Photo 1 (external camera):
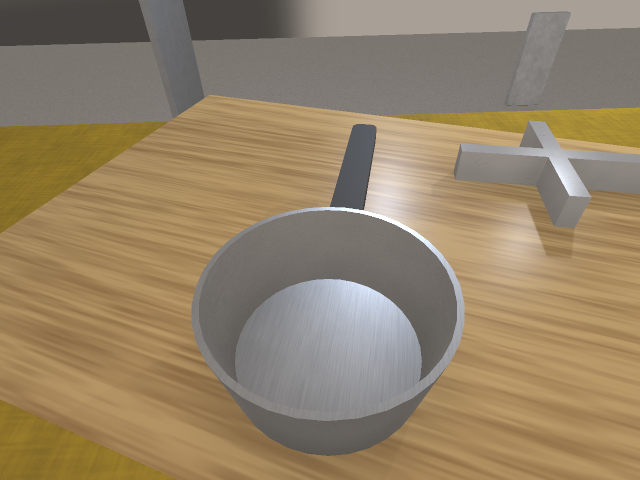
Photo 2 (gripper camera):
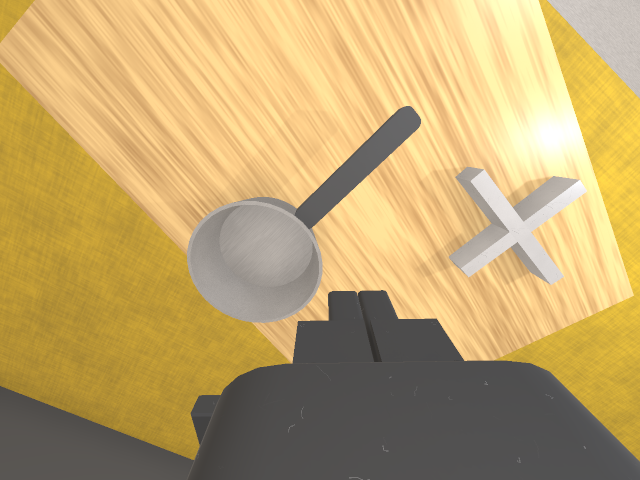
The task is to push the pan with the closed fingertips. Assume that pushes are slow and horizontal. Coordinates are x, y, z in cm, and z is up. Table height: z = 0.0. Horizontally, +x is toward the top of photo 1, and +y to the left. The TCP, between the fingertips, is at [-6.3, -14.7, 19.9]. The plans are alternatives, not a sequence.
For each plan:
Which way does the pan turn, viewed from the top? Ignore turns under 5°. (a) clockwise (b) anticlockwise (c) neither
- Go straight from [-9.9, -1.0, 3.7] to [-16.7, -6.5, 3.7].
b
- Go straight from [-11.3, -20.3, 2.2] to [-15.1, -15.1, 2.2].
a
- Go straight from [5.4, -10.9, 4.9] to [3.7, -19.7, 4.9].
a
